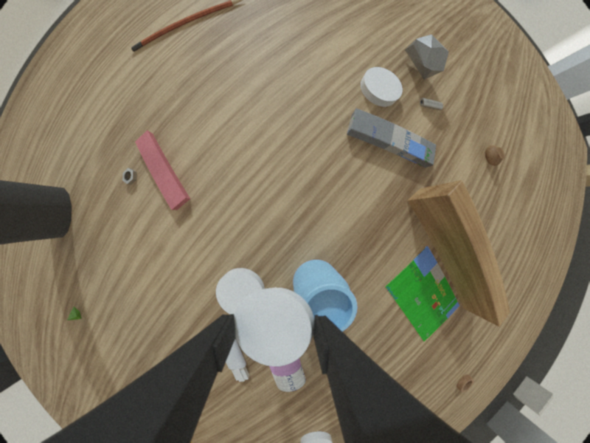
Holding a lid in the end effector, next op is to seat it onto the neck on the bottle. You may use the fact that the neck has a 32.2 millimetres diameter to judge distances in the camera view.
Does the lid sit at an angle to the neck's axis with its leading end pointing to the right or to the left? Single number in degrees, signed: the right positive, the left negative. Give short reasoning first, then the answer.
Leading end at (277, 323)
10 mm back along its center line: (271, 327)
If it were straight, that would be at (277, 333)
The difference has a component of 4.4 px to the left
At about 2.16 px/mm, that's 4.4 / 2.16 = 2.0 mm
Its rear end leans asin(2.0 / 10) = 12° that way, so its leading end points to the right
Final answer: 12
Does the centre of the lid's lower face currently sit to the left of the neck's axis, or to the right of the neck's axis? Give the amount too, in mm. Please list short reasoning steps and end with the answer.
Leading end at (277, 323), neck at (329, 311)
Gap along the axis ≈ 10.1 mm
Pushed straight on, it lands at (278, 315)
Its miss has a component of 51.2 px to the left
Scale that way ≈ 1.85 px/mm
Offset = 51.2 / 1.85 = 27.7 mm
Final answer: 27.7 mm left
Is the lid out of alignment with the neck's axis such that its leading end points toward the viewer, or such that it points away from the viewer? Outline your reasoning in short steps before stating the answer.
Leading end at (277, 323)
10 mm back along its center line: (271, 327)
If it were straight, that would be at (277, 333)
The difference has a component of 5.6 px toward the viewer
At about 1.88 px/mm, that's 5.6 / 1.88 = 3.0 mm
Its rear end leans asin(3.0 / 10) = 17° that way, so its leading end points away from the viewer
Final answer: away
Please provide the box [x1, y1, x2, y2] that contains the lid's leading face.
[244, 287, 314, 357]
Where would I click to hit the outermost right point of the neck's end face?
(356, 305)
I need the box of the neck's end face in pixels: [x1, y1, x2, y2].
[301, 285, 356, 335]
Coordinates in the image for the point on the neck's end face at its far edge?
(332, 334)
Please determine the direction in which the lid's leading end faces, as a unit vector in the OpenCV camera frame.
[0.21, 0.24, 0.95]
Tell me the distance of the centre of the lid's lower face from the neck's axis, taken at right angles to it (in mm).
27.9
